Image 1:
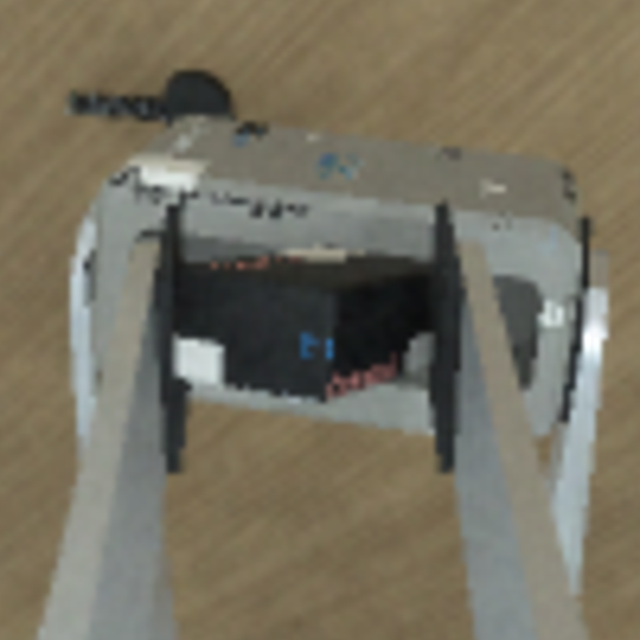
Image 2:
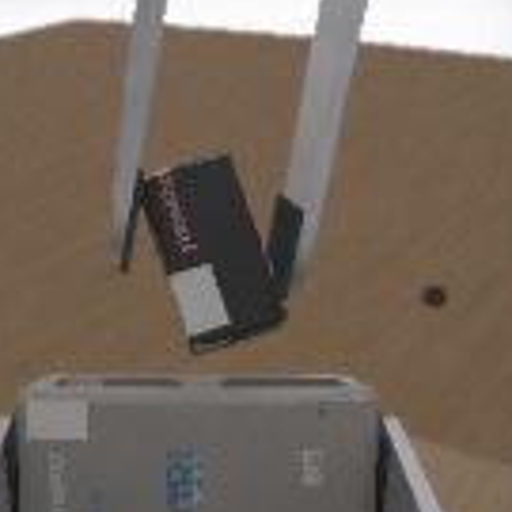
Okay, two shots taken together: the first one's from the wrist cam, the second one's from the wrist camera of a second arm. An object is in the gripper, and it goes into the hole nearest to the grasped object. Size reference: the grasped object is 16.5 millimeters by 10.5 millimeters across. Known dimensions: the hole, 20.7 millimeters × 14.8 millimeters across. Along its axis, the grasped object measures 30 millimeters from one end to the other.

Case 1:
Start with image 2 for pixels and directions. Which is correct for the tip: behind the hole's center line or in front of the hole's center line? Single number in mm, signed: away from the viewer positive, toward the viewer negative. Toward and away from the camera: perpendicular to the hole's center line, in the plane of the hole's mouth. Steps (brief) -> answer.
Image 2: tip at (239, 338), hole at (281, 383)
Image 1: tip at (385, 302), hole at (445, 331)
Let g be the gap along the axis, d the offset away from image 2's camera, and s the offset to the right in image 2
s ≈ -6.8 mm
In image 2 it looks 7.3 mm out along the axis: 0.99 g + 0.1 d = 7.3
In image 1 it looks -1.6 mm out along the axis: 0.36 g - 0.93 d - 0.03 s = -1.6
Solving: g = 6.9 mm, d = 4.6 mm
=> +4.6
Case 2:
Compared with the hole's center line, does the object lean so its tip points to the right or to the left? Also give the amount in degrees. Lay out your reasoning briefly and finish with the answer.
Tip at (239, 338)
30 mm back along its center line: (183, 175)
If it were straight, that would be at (239, 158)
The difference has a component of 57.6 px to the left
At about 5.82 px/mm, that's 57.6 / 5.82 = 9.9 mm
Its tail end leans asin(9.9 / 30) = 19° that way, so its tip points to the right
=> right, 19°
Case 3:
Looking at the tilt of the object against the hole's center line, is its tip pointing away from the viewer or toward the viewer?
toward
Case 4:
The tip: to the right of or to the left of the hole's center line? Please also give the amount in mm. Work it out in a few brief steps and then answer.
Tip at (239, 338), hole at (281, 383)
Gap along the axis ≈ 6.9 mm
Pushed straight in, it lands at (239, 380)
Its miss has a component of 41.5 px to the left
Scale that way ≈ 6.09 px/mm
Offset = 41.5 / 6.09 = 6.8 mm
=> left, 6.8 mm
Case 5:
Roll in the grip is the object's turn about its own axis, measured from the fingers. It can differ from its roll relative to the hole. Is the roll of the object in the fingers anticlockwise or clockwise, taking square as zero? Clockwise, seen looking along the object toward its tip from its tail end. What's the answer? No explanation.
clockwise
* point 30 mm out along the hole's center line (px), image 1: (419, 443)
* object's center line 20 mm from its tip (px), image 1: (299, 322)
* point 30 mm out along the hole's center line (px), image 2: (280, 196)
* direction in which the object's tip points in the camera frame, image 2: [0.32, 0.91, -0.28]
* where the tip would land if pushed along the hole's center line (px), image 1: (392, 281)
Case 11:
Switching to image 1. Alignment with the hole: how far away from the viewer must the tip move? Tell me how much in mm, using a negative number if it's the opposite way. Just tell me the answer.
+4.0
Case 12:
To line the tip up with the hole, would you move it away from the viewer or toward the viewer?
away
